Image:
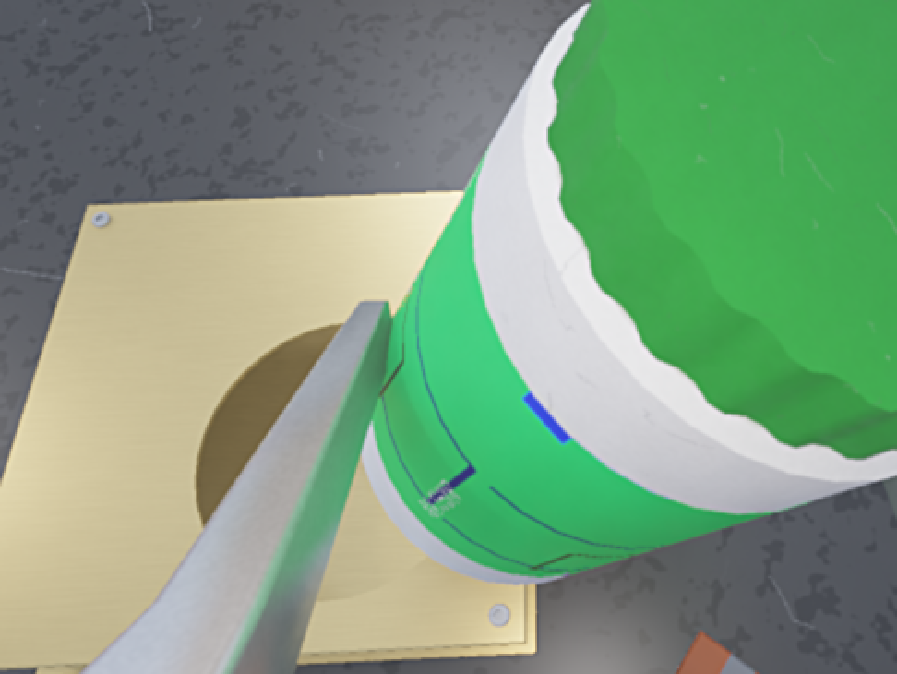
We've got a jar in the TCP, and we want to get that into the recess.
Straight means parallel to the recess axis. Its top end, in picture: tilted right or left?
right
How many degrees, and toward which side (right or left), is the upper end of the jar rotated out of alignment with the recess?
25° to the right
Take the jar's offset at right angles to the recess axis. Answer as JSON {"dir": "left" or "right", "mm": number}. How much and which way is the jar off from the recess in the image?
{"dir": "right", "mm": 41.9}
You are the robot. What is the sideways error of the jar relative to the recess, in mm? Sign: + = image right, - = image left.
+41.9 mm
